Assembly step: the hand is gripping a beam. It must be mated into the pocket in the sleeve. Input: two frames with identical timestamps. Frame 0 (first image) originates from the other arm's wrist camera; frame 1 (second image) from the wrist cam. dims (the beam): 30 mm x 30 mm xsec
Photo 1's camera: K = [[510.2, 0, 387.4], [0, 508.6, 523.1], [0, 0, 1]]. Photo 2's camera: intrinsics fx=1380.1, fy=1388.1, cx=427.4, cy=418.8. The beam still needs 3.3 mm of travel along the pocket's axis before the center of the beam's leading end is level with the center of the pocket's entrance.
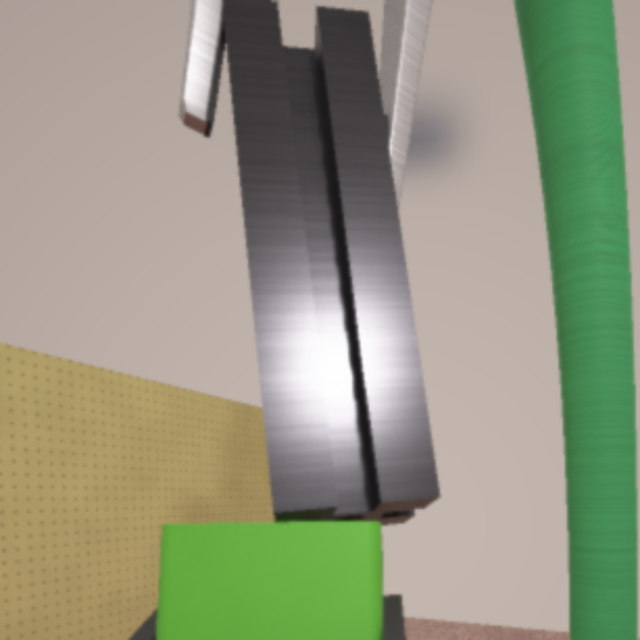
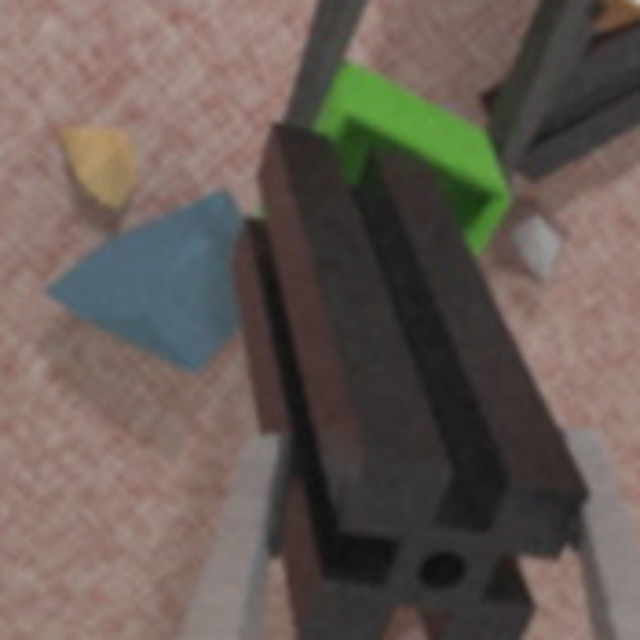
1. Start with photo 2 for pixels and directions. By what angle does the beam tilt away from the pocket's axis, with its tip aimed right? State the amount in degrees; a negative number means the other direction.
-6
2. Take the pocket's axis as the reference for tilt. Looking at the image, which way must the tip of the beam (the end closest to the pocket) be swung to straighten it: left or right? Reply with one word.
right
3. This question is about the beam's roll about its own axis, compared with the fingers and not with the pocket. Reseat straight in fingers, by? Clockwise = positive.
-20°
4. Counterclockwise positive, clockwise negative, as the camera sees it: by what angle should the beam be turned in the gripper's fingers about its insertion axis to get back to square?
20°
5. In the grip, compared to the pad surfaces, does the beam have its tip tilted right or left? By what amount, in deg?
Left, 10°
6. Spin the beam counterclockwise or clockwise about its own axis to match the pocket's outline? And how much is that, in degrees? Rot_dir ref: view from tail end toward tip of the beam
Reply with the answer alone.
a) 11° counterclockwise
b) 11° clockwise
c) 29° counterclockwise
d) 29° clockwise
b
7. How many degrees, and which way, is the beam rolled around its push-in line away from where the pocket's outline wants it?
11° counterclockwise.
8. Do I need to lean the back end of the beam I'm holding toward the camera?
Yes.
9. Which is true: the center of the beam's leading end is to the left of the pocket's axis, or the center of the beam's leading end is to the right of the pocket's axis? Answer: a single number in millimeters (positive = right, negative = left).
-10.0
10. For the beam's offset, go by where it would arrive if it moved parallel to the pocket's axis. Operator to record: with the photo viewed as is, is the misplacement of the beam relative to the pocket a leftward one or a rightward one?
Leftward
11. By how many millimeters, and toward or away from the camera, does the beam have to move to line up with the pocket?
7.0 mm away from the camera.
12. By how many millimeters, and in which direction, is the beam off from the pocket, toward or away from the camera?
7.0 mm toward the camera
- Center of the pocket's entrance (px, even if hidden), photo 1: [289, 535]
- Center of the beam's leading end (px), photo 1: [349, 518]
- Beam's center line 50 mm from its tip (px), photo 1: [322, 295]
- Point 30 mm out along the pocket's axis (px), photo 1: [291, 396]
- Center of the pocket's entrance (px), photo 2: [382, 233]
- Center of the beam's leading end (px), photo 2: [327, 212]
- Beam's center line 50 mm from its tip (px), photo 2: [370, 347]
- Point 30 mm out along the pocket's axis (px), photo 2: [394, 301]
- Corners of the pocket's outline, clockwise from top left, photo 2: [348, 124], [495, 200], [414, 332], [271, 266]
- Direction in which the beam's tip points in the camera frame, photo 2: [-0.20, -0.55, 0.81]
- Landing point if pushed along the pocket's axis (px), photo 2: [326, 206]
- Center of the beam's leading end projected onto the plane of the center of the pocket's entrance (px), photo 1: [349, 535]
